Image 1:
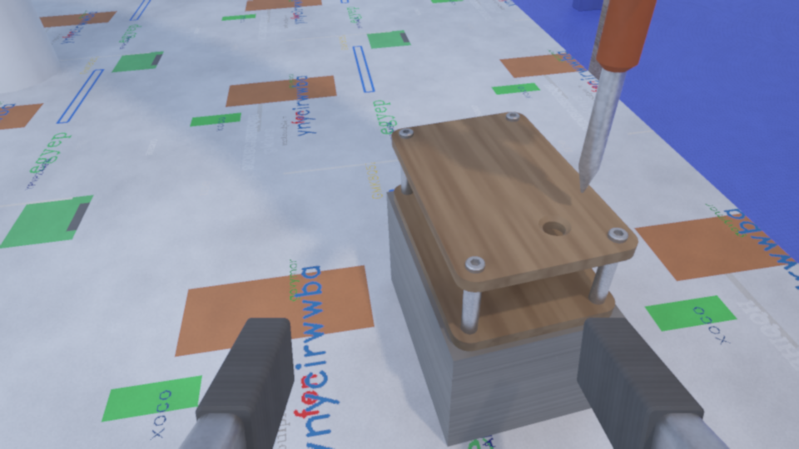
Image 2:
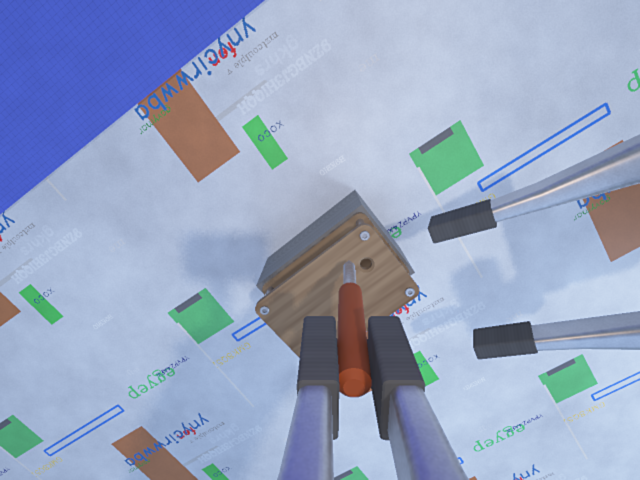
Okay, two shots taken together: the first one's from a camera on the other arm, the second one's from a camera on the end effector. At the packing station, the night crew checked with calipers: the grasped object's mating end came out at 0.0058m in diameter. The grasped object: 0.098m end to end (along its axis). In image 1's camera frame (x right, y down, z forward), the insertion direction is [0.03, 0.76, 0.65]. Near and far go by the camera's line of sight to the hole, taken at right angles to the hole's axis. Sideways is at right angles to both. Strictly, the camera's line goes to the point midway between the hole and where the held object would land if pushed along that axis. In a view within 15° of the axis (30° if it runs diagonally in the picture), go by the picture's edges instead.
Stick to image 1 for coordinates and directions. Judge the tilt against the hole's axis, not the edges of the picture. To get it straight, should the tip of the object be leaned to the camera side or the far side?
Lean it 2.8° to the far side.
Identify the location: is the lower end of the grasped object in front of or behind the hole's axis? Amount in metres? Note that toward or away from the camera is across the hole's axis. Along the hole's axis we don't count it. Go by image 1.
0.0097 m behind
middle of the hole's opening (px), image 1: [554, 225]
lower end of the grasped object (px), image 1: [582, 192]
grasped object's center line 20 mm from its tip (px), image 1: [598, 129]
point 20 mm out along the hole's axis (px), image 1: [567, 167]
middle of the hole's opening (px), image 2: [366, 264]
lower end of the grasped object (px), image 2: [348, 260]
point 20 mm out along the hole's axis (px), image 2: [370, 279]
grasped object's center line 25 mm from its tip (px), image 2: [349, 280]
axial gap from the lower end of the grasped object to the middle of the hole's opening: 0.0064 m
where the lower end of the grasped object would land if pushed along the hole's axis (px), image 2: [348, 256]
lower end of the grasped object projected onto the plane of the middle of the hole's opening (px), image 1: [577, 209]
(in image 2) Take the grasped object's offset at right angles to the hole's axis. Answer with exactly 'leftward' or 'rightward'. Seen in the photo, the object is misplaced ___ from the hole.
leftward
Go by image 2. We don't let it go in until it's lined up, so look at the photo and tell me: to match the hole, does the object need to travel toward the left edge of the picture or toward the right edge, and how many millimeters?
Toward the right edge, 8.4 mm
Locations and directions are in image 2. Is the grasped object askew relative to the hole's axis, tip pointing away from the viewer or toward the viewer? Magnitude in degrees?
1.0° away
